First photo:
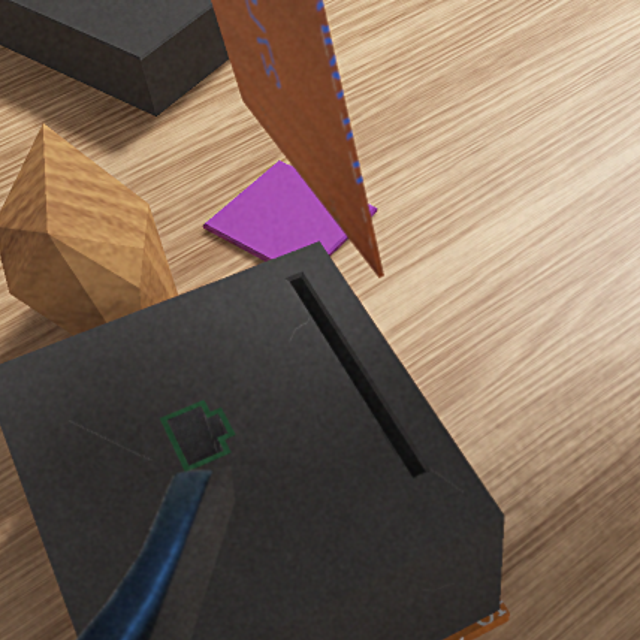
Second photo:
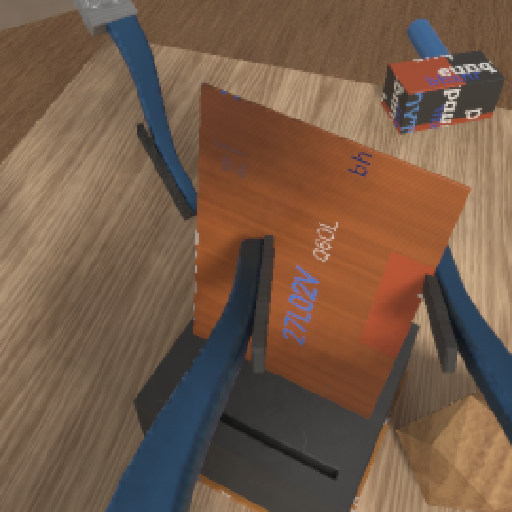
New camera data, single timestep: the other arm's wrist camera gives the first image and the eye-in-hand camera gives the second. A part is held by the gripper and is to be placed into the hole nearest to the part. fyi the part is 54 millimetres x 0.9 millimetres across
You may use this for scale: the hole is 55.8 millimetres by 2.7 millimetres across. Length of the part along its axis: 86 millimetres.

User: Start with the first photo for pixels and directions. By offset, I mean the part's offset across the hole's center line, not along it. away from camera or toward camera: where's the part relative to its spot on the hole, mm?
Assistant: away from camera, 4.9 mm

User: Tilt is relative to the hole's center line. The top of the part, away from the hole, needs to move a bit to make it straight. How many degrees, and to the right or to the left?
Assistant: 5° to the right

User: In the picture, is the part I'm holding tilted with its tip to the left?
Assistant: No

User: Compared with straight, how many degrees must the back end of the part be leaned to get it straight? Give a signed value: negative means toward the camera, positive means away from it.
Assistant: -2°

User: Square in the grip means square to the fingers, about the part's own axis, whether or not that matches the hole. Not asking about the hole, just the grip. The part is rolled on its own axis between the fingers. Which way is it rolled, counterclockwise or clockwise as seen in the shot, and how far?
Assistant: Clockwise, 24°

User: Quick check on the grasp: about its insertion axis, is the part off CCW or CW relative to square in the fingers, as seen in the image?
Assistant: CW

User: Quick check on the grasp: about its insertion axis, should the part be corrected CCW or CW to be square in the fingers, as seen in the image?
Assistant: CCW

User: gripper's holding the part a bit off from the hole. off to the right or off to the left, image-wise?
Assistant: to the left

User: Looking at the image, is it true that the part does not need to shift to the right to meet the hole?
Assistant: No
